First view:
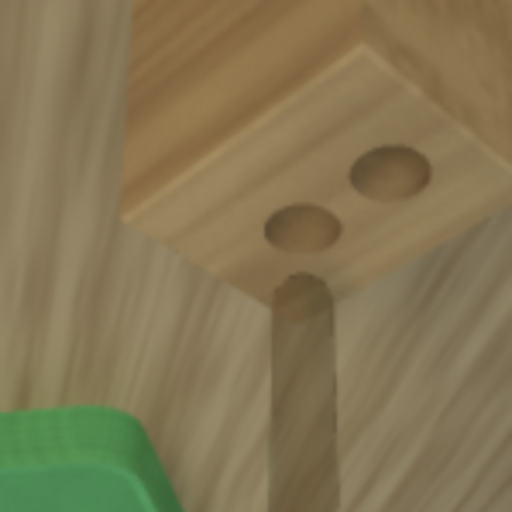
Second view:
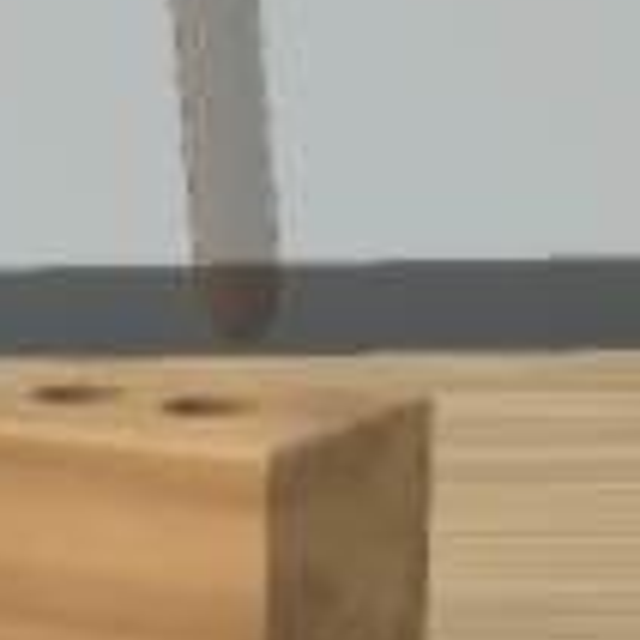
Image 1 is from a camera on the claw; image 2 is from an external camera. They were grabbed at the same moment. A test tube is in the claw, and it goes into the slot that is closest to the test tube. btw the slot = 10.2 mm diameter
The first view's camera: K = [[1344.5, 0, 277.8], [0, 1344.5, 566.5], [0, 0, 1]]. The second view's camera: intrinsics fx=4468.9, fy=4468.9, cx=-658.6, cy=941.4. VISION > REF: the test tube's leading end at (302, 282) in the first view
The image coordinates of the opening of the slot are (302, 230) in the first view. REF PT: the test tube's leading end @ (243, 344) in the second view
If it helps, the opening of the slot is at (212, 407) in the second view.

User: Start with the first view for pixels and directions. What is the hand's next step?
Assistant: Tilt the test tube's back end 6° away from the camera, pivoting on its leading end. Shift the test tube 3.1 mm towards the camera. Then guide it straight in.
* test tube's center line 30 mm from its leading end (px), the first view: (304, 470)
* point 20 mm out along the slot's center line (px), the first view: (304, 358)
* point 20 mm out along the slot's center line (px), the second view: (215, 204)
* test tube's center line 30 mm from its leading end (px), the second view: (218, 39)
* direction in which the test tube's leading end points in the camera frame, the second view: [0.14, 0.94, 0.31]
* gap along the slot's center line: 6.0 mm
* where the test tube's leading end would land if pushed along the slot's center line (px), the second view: (242, 405)
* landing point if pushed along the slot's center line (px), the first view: (302, 245)
